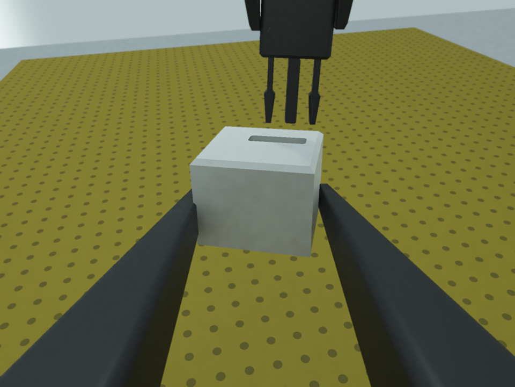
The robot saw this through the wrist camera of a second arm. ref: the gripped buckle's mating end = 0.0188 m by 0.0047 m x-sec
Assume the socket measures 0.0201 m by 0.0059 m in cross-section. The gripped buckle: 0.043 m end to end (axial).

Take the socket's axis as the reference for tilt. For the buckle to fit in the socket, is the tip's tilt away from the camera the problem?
No
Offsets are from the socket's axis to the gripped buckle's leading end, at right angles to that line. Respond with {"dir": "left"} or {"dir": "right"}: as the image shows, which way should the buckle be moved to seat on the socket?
{"dir": "left"}
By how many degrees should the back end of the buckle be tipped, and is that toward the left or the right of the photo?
3°, toward the left.
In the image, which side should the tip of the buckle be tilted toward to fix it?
Right
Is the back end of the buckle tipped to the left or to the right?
right
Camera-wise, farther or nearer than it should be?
Farther
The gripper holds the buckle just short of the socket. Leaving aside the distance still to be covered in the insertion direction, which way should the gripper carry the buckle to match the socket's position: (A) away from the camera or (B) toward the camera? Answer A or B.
B
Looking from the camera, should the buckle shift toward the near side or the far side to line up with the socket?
Near side
